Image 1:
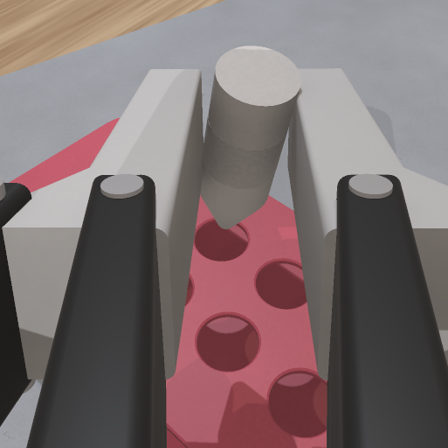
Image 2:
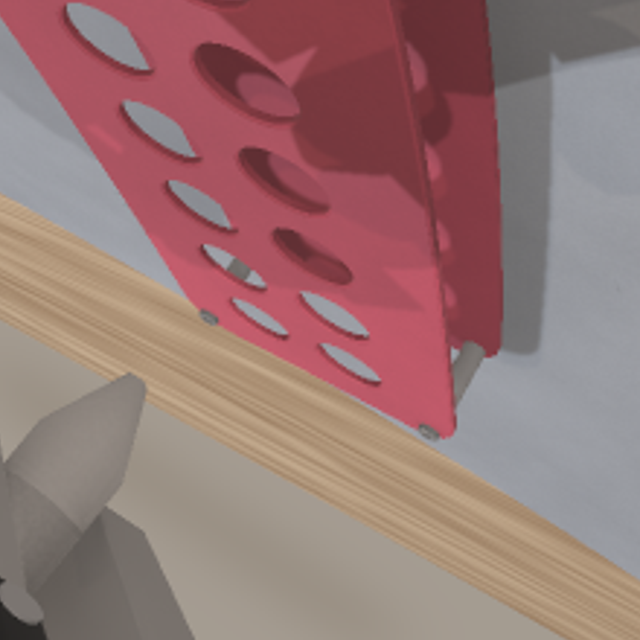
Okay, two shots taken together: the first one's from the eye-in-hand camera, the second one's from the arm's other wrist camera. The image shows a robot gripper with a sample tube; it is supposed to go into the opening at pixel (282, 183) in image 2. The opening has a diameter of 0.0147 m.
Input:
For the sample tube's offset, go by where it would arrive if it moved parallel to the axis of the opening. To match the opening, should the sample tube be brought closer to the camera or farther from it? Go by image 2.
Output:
Closer

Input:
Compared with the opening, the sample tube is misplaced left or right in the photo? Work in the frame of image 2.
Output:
Left

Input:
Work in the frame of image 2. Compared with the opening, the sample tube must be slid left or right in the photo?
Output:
Right

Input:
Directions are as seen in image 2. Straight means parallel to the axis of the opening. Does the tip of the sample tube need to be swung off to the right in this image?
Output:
No.

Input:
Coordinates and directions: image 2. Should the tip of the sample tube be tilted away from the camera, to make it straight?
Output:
No

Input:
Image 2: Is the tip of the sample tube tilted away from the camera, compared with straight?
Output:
Yes

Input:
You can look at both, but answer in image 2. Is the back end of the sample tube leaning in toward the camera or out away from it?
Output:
toward
